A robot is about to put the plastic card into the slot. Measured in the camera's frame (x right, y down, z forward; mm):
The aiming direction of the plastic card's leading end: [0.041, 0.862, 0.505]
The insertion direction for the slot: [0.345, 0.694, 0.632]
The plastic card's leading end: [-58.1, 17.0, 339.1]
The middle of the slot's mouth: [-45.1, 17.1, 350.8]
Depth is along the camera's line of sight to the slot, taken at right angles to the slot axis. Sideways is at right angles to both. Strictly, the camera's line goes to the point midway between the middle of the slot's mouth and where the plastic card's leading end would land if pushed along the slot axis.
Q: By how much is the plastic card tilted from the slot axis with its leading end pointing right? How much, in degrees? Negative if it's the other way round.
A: -21
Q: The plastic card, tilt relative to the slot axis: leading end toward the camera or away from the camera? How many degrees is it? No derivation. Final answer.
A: toward, 2°
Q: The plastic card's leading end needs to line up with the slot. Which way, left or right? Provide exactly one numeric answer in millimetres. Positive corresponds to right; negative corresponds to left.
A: 12
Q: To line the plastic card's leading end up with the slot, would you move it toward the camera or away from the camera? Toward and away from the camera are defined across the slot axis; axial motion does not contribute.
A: away
